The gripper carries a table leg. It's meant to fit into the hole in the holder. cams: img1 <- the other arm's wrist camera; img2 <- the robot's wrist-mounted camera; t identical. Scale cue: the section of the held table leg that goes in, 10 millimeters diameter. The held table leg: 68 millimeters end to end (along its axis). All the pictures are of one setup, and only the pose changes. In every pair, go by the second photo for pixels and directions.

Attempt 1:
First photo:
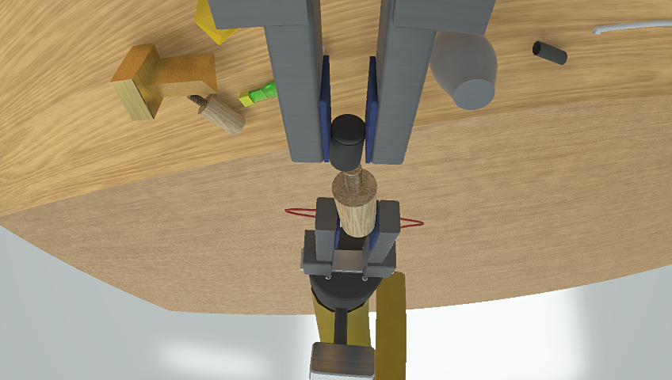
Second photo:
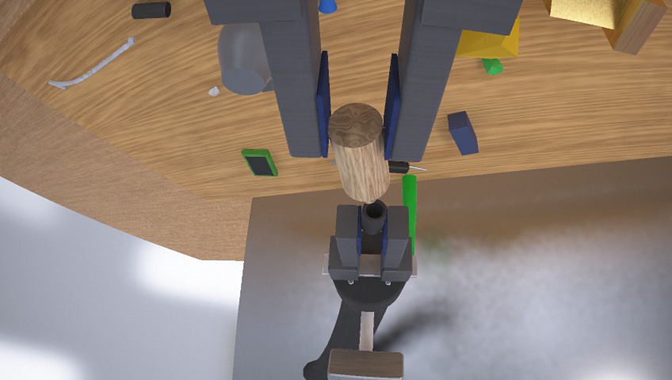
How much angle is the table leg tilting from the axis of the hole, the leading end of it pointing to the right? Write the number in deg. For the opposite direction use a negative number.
+8
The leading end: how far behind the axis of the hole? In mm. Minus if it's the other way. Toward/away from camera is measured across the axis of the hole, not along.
+2

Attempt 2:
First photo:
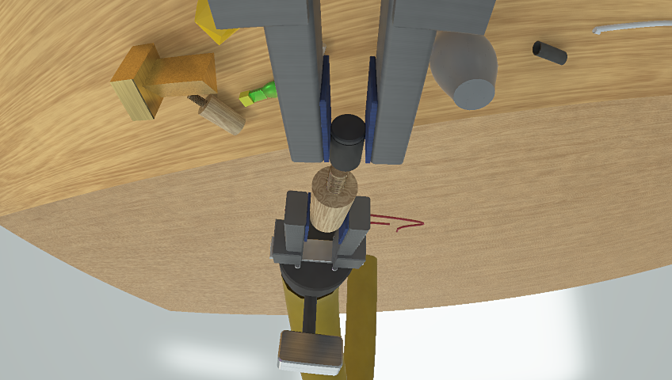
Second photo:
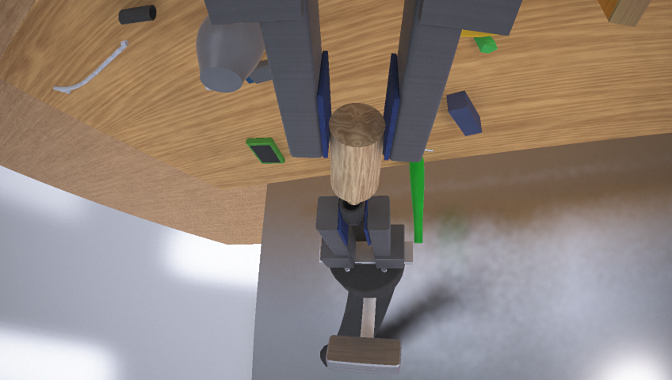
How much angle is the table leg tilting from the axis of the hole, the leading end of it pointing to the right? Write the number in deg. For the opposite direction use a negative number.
-5
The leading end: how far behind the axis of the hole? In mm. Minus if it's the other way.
-1

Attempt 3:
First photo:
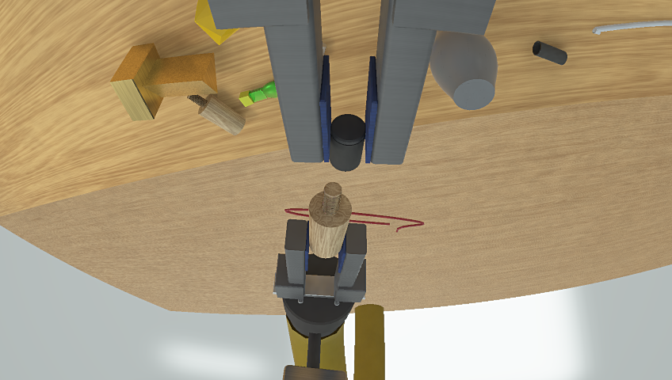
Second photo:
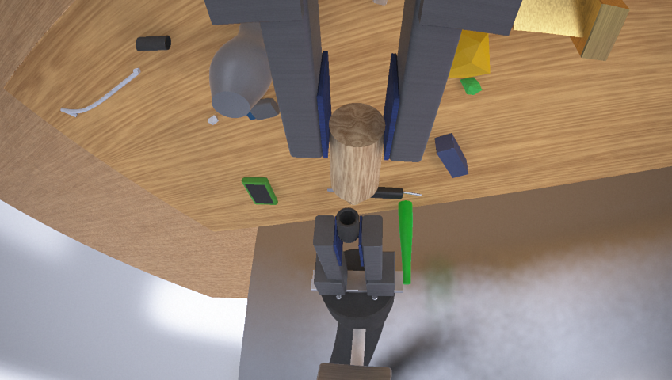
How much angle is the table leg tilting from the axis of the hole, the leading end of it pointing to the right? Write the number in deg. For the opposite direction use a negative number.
-2
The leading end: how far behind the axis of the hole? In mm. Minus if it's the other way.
-2

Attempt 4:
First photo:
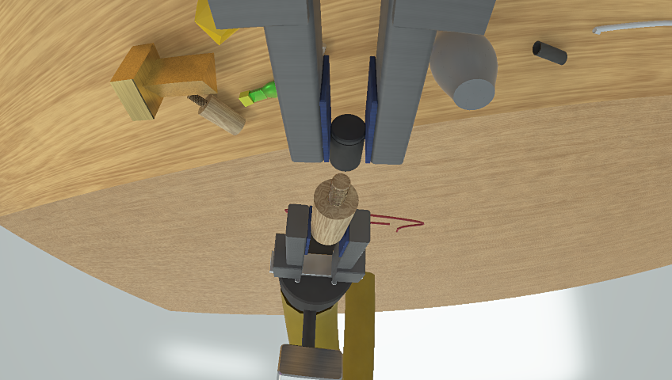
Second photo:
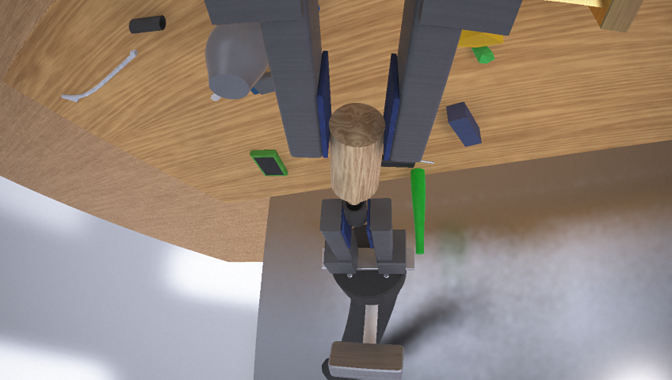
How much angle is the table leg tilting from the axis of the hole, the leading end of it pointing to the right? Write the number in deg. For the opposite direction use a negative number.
-5
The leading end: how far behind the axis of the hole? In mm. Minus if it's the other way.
-4
